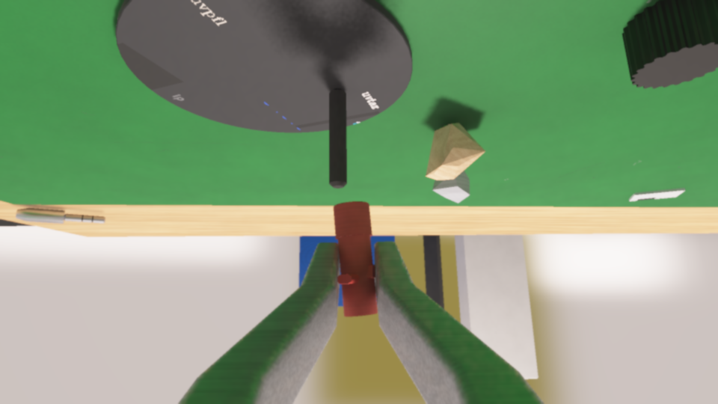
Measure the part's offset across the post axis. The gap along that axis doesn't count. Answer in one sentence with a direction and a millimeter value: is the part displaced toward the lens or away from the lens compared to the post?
It is displaced 4.0 mm toward the lens.
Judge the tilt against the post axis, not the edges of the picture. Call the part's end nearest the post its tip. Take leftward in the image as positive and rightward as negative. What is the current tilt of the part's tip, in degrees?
4°
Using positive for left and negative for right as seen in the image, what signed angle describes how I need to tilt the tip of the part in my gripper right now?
-4°
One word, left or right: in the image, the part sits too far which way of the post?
right
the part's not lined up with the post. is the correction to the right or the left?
to the left
